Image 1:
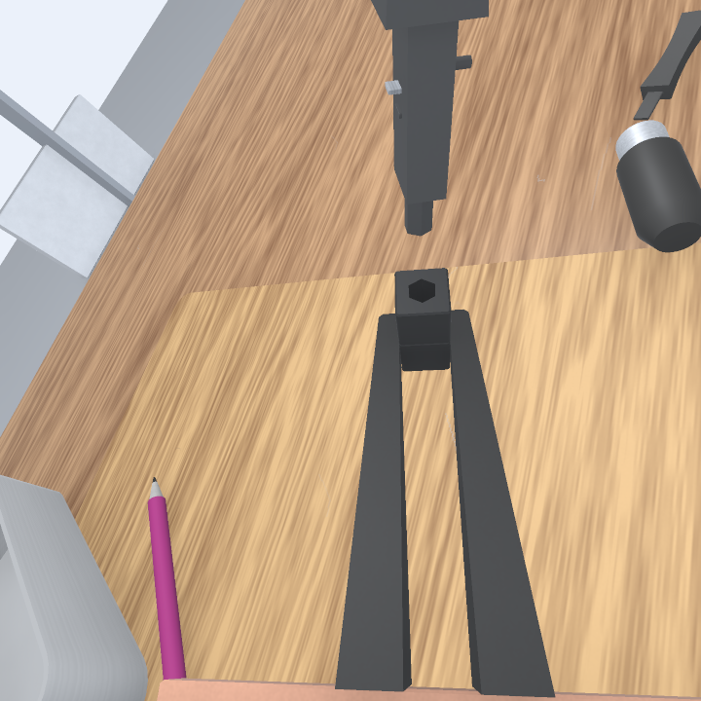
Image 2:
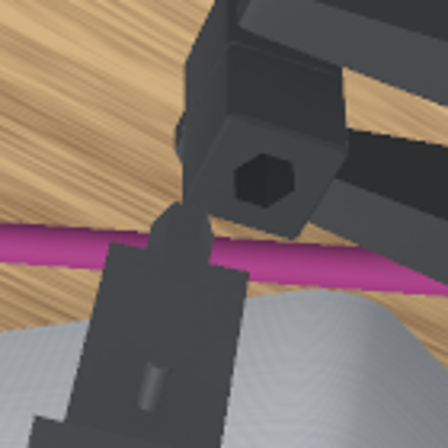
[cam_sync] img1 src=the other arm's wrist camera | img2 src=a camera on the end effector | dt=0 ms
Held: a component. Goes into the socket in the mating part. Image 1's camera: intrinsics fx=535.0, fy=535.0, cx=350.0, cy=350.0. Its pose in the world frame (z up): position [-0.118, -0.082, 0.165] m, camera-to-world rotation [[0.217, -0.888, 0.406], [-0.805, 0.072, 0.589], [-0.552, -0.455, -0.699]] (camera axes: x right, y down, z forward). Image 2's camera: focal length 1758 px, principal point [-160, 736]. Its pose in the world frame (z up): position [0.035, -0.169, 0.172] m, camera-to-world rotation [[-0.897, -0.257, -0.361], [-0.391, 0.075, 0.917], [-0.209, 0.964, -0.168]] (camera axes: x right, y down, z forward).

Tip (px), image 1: [417, 228]
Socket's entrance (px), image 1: [421, 290]
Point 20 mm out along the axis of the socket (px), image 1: [418, 225]
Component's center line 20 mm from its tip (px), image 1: [420, 140]
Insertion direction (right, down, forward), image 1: [0.14, 0.53, 0.83]
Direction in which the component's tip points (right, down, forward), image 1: [0.07, 0.65, 0.75]
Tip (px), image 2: [183, 227]
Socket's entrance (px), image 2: [263, 180]
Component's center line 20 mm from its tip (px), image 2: [157, 349]
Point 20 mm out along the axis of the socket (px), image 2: [267, 313]
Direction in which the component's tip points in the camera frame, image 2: [0.24, -0.73, 0.63]
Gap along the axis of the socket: 11 mm
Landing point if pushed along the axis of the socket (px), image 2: [184, 158]
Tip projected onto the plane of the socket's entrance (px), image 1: [419, 261]
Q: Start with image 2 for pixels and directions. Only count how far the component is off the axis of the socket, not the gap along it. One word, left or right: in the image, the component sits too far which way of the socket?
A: left
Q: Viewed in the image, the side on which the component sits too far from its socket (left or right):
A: Left
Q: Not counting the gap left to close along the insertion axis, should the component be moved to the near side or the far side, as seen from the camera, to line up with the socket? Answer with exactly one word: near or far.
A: far
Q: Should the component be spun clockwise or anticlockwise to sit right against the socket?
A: clockwise
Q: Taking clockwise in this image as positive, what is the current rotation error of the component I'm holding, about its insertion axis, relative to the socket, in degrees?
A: -10.3°
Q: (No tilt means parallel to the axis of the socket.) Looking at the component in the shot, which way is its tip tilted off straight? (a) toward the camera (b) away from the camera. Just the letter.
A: b
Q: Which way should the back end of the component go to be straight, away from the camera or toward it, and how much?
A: Away from the camera, 6.9 degrees.
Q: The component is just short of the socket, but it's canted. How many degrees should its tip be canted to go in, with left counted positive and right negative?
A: +6.0°
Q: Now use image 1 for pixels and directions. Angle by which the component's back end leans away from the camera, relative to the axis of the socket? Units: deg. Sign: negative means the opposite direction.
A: 8.4
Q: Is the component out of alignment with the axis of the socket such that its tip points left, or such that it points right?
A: Left
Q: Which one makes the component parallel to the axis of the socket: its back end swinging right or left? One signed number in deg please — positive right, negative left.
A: -3.6
